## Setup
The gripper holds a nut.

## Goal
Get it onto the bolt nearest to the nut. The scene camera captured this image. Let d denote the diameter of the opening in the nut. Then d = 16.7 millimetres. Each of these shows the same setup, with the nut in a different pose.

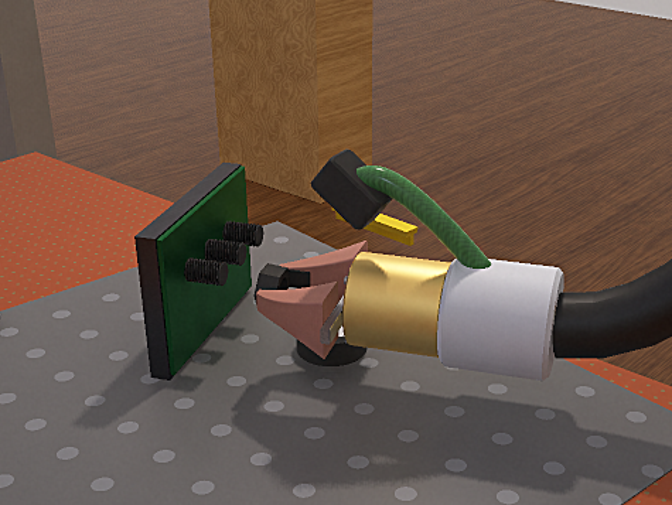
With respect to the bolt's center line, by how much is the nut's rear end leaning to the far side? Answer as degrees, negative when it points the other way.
2.9

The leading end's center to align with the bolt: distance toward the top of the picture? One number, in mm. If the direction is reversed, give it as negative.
4

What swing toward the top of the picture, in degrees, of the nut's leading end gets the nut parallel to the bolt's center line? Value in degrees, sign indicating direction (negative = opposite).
-5.0
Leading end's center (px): (262,285)
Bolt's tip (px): (223,274)
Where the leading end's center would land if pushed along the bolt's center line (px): (220,280)
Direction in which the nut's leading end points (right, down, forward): [-0.96, -0.22, 0.16]

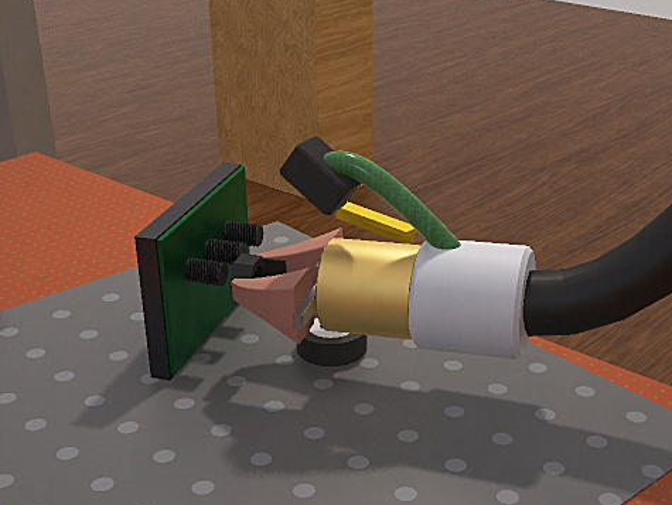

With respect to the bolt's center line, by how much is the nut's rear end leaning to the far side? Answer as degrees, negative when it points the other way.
0.1

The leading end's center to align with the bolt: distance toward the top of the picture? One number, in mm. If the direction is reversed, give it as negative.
0

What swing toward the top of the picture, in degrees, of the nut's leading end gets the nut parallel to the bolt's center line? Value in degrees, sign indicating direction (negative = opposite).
-0.4
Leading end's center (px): (238,275)
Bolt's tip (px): (223,274)
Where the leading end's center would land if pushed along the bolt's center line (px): (223,273)
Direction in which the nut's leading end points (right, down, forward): [-0.97, -0.14, 0.21]
